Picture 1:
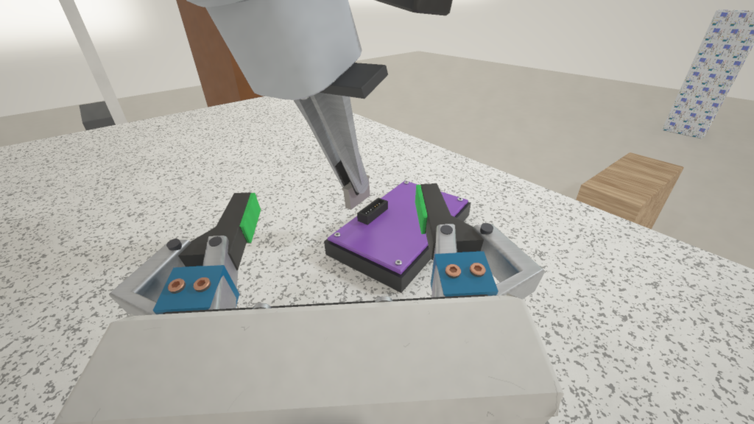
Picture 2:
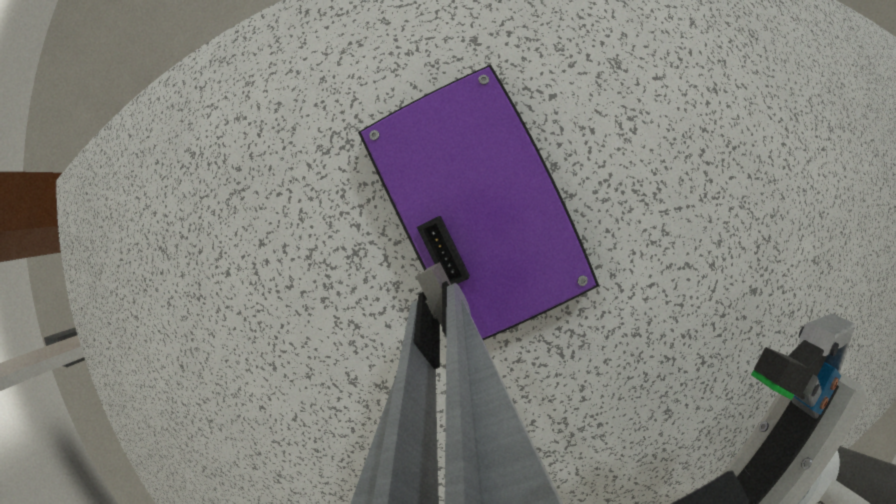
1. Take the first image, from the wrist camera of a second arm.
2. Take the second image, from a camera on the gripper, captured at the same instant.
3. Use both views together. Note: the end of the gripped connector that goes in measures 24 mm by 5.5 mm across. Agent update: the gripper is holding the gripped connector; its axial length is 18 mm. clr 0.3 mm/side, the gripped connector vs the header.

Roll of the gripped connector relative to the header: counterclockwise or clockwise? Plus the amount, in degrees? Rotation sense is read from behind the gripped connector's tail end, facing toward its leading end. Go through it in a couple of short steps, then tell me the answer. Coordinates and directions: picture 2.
Across its leading end, its midline runs from (433, 265) to (460, 319)
Matched to the header, that would run from (433, 265) to (460, 319)
So it's rolled about 0°
Final answer: 0°
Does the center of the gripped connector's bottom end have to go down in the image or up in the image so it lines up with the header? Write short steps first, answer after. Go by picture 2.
Leading end at (447, 292), header at (442, 253)
Gap along the axis ≈ 10.5 mm
Pushed straight in, it lands at (450, 286)
Its miss has a component of 33.7 px down in the image
Scale that way ≈ 2.37 px/mm
Offset = 33.7 / 2.37 = 14.2 mm
Final answer: Up
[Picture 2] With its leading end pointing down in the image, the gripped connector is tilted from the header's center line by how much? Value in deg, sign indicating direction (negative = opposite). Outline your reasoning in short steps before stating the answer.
Leading end at (447, 292)
10 mm back along its center line: (443, 299)
If it were straight, that would be at (444, 298)
The difference has a component of 0.9 px down in the image
At about 2.69 px/mm, that's 0.9 / 2.69 = 0.3 mm
Its tail end leans asin(0.3 / 10) = 2° that way, so its leading end points up in the image
Final answer: -2
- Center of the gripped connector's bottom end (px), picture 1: (358, 201)
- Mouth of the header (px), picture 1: (372, 206)
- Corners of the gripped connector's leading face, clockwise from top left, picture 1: (345, 208), (364, 194), (370, 196), (351, 210)
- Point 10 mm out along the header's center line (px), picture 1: (372, 196)
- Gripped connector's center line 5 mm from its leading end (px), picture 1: (357, 196)
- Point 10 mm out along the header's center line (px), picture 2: (439, 255)
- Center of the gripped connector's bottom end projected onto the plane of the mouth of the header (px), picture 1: (358, 213)
